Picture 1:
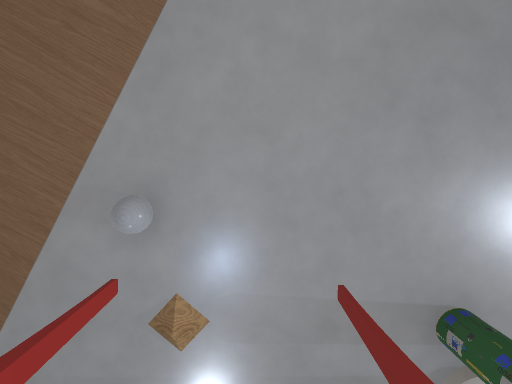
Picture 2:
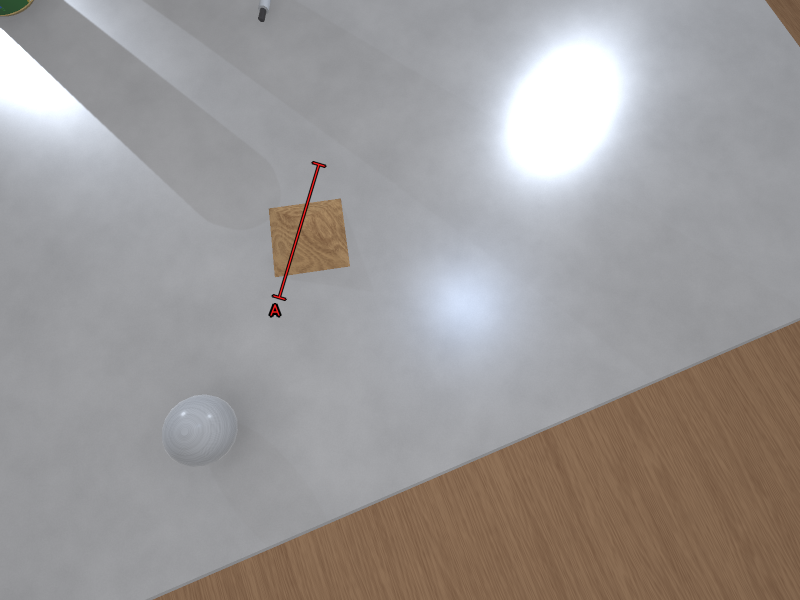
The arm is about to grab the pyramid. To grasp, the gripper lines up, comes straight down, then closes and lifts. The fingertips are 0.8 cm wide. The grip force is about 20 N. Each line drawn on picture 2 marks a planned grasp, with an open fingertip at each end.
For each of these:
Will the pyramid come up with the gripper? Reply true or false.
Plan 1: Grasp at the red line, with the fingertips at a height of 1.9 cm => false
